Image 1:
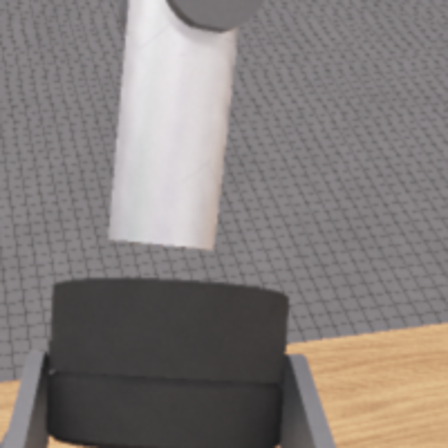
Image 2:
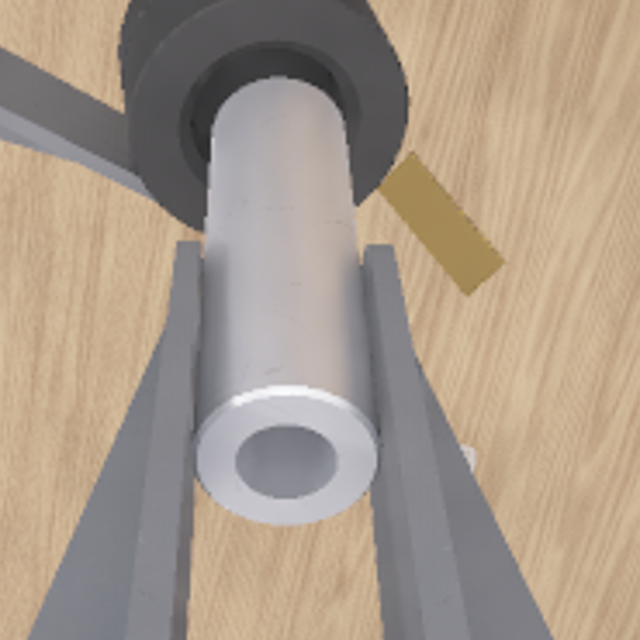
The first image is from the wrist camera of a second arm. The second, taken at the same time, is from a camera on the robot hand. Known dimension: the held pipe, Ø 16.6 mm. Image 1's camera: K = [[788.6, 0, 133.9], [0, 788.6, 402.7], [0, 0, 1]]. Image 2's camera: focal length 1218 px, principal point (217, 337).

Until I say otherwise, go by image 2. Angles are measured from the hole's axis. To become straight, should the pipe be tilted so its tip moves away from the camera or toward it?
It should be tilted so its tip moves toward the camera.

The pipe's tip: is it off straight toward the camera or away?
Away, by 3°.

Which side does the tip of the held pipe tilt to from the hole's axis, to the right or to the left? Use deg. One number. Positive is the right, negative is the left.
+8

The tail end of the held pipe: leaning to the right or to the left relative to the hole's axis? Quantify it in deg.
left, 8 deg

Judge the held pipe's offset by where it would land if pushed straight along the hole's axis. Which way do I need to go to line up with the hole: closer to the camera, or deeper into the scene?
Deeper into the scene.
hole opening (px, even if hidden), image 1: (170, 291)
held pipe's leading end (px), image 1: (160, 245)
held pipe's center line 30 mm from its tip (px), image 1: (181, 40)
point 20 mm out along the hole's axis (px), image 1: (177, 163)
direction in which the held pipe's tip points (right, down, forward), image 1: [-0.10, 0.98, 0.19]
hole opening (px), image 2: (270, 126)
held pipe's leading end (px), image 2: (278, 138)
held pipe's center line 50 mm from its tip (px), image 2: (284, 400)
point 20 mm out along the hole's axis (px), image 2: (296, 207)
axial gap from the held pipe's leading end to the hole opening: 7.1 mm
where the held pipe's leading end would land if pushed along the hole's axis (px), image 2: (269, 112)
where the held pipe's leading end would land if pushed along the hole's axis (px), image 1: (158, 290)
